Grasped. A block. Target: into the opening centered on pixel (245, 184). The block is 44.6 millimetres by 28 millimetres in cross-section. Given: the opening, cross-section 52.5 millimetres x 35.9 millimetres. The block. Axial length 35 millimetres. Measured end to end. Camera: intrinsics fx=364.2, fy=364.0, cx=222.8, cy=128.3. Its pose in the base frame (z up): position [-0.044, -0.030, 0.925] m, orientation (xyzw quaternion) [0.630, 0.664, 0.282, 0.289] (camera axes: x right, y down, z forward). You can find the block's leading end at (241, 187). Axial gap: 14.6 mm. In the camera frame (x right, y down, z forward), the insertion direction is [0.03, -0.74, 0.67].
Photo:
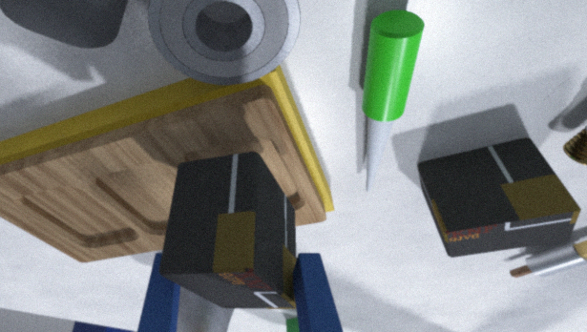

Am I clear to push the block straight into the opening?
Not yet. Swing the block's rear end 4 deg to the right and 6 deg nearer to the camera, pivoting on its leading end. Move the block 20 mm further from the camera. Then slide it straight in.
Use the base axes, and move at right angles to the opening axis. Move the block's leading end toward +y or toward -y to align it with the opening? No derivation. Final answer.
+y
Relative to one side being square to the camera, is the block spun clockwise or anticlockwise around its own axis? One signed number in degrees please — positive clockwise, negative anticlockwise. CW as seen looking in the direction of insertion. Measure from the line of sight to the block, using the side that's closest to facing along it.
-23
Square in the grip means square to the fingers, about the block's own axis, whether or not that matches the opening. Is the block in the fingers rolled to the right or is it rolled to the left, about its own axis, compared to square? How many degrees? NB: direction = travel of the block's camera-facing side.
24 deg left
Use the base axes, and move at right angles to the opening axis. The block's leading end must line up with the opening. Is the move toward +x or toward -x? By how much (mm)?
20 mm +x
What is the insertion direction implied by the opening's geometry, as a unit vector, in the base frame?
[0.00, 0.00, -1.00]
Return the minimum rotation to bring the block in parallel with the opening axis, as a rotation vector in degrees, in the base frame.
[-3, -7, 0]
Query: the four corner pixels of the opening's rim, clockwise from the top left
(178, 158), (266, 135), (303, 206), (230, 220)
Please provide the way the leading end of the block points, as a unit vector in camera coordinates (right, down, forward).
[0.09, -0.81, 0.59]
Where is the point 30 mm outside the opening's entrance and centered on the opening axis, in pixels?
(247, 253)
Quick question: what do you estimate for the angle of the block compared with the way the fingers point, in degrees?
11
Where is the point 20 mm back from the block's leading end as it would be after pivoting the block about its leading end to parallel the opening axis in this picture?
(241, 241)
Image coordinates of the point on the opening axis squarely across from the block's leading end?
(246, 215)
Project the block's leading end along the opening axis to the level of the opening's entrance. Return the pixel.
(241, 155)
